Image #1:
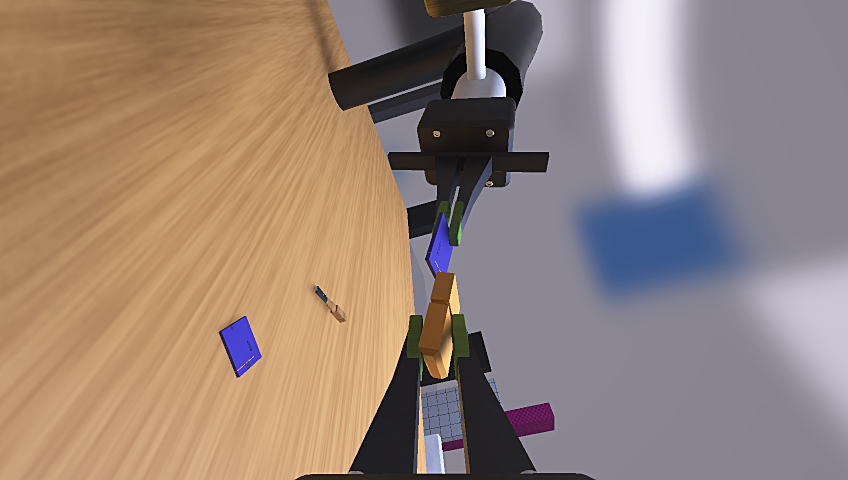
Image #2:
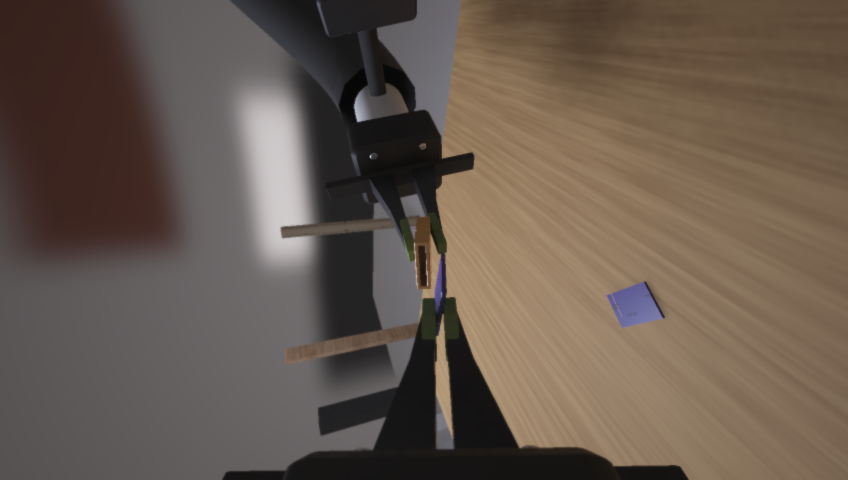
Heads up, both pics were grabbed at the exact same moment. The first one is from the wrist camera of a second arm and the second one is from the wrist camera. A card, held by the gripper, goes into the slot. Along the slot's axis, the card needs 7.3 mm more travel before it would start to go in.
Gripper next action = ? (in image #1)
Roll the card 9° counterclockwise, as seen from its back end. Move the card 9 mm right and 2 mm to the near side. Then guide it straight in.
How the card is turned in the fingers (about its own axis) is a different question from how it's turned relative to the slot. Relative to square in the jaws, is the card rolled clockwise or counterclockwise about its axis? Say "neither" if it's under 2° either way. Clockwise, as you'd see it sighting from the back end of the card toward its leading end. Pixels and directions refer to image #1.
Clockwise
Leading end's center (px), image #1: (434, 274)
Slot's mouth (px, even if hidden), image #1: (449, 290)
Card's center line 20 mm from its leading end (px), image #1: (442, 244)
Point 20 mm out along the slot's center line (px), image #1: (456, 256)
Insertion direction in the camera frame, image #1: [-0.23, 0.75, -0.61]
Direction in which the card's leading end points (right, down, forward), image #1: [-0.25, 0.75, -0.62]
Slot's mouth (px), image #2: (422, 266)
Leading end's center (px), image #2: (439, 273)
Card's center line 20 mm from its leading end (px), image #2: (439, 297)
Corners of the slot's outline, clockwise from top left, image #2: (418, 245), (425, 245), (427, 286), (420, 286)
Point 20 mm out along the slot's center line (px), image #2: (421, 288)
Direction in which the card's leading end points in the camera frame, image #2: [0.04, -0.46, 0.89]
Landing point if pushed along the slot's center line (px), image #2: (439, 265)
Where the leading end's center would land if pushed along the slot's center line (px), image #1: (431, 287)
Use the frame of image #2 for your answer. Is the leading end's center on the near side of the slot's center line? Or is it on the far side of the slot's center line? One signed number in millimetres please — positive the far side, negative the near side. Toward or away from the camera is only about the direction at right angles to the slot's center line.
-1
